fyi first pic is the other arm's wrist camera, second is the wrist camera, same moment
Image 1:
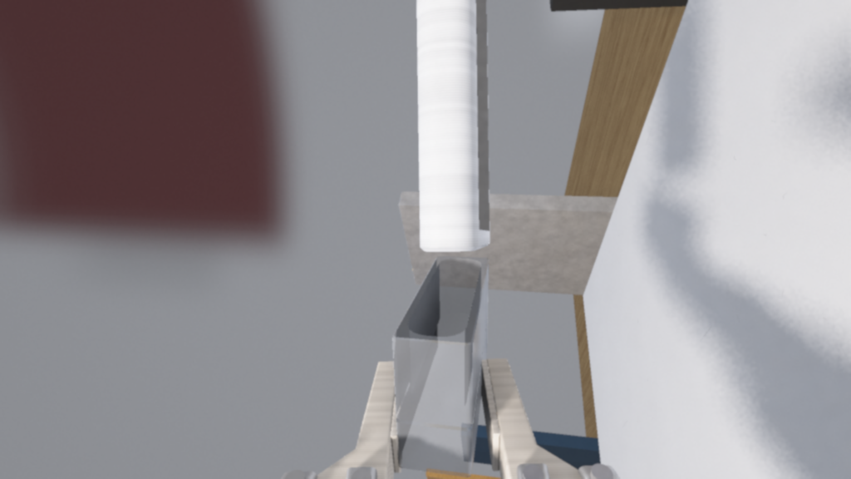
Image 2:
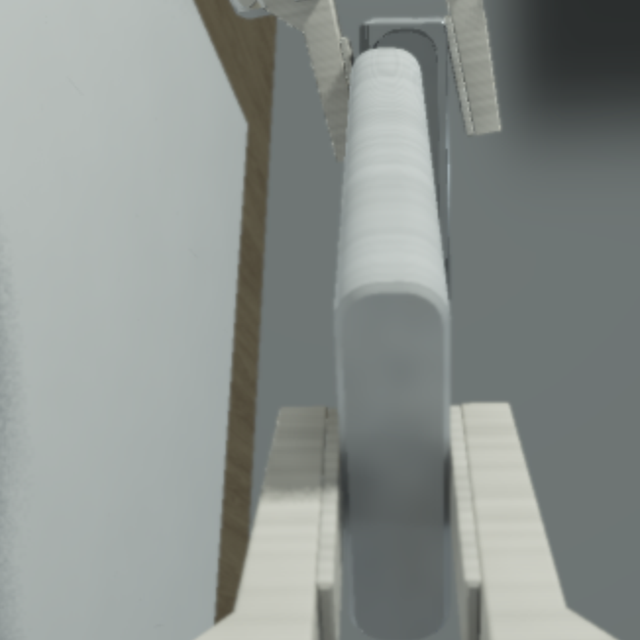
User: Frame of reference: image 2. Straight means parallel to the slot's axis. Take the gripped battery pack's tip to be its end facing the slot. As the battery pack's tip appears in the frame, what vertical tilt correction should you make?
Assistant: Tip tilted down
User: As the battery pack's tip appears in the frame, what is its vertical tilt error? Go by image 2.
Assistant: Tip tilted up
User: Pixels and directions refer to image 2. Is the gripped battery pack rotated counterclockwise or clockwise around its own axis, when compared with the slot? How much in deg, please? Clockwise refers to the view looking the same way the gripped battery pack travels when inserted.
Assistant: 0.0°
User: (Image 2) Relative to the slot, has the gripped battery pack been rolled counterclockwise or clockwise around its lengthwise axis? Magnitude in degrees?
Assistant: 0.0°
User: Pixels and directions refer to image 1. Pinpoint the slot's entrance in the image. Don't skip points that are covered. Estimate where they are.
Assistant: (450, 289)
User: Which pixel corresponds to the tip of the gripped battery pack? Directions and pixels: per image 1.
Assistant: (461, 247)
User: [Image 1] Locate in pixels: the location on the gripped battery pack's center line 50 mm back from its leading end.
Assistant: (459, 78)
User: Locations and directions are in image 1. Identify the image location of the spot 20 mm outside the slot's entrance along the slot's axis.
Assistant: (450, 225)
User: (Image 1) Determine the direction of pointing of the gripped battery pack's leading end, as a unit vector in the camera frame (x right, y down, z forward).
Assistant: [0.01, 1.00, 0.01]
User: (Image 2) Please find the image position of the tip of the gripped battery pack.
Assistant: (388, 178)
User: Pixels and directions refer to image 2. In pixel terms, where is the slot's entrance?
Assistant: (405, 166)
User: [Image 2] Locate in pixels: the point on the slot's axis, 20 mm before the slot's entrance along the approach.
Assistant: (402, 183)
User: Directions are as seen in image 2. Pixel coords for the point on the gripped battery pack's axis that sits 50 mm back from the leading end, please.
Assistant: (391, 310)
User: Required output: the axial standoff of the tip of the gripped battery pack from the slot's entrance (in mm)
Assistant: 13.1 mm
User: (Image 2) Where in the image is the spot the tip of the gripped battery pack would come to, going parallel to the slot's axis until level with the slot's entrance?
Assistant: (390, 167)
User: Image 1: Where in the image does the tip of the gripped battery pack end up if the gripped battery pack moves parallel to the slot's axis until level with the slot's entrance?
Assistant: (461, 289)
